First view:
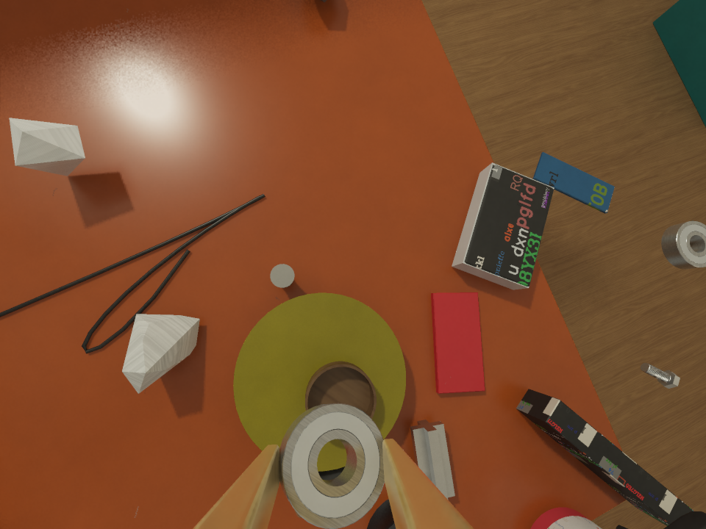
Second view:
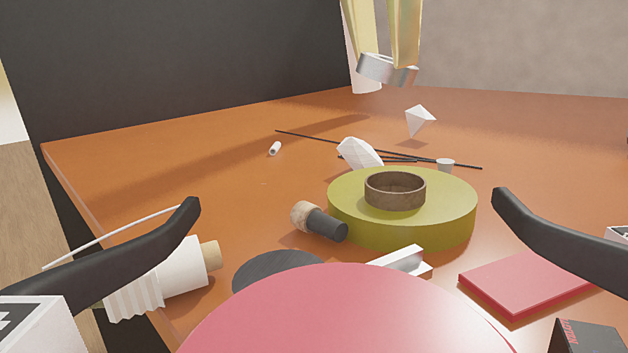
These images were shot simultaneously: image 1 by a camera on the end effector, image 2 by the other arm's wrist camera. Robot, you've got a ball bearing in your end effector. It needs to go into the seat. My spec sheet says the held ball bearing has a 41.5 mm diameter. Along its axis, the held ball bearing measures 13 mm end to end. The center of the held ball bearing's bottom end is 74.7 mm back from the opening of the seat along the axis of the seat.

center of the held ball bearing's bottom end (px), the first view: (328, 457)
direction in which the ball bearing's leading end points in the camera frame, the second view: [-0.25, 0.86, 0.44]
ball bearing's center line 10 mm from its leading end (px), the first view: (335, 461)
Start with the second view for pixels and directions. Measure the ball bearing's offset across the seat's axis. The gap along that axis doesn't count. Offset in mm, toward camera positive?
-9 mm
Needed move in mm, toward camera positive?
9 mm
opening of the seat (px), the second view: (395, 181)
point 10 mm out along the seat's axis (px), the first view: (342, 405)
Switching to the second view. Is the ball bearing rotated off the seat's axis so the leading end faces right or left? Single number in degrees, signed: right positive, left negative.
-18
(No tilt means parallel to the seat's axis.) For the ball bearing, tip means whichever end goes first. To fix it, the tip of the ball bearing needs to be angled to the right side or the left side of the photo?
It needs to be angled to the right side.
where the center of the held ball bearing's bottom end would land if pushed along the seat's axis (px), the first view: (321, 408)
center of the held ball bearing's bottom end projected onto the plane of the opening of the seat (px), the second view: (382, 176)
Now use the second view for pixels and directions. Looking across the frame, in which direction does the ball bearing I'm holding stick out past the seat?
To the left.
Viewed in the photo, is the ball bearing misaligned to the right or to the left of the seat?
Left
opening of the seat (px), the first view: (341, 401)
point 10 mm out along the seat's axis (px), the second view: (395, 168)
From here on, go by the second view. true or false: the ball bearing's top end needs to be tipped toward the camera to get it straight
false
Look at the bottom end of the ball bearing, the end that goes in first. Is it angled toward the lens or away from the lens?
away
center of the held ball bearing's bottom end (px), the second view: (383, 78)
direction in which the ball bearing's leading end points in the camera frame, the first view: [-0.32, 0.38, 0.87]
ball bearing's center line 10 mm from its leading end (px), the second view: (388, 64)
